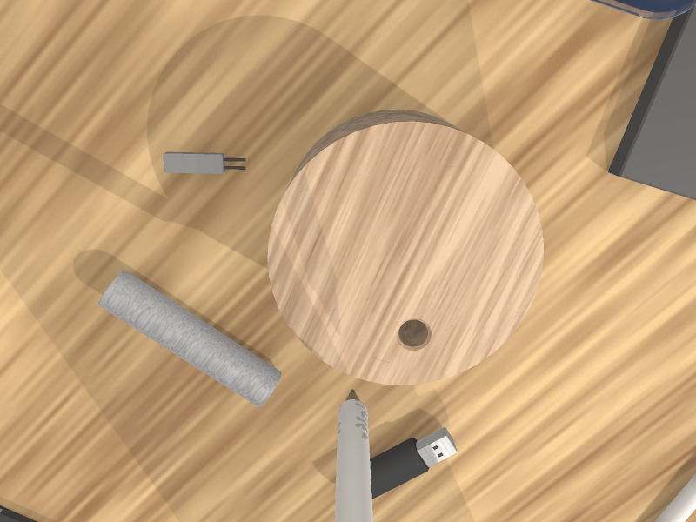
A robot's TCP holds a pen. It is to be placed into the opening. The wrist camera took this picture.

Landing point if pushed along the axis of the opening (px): (352, 374)

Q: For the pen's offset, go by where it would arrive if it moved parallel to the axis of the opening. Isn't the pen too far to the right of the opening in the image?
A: No

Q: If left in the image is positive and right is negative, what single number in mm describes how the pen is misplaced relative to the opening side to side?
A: +18 mm

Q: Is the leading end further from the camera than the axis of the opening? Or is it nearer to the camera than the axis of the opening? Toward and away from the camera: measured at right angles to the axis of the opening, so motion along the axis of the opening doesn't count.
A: Further

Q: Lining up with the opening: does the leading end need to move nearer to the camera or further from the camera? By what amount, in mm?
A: Nearer, 10 mm

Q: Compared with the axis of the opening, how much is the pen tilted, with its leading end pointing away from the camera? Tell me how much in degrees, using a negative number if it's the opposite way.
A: 0.2
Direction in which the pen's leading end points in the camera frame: [0.00, -0.30, 0.96]
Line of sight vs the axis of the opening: 24.9°
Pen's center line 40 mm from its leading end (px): (353, 489)
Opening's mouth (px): (413, 334)
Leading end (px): (352, 390)
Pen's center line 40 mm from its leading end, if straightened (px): (353, 490)
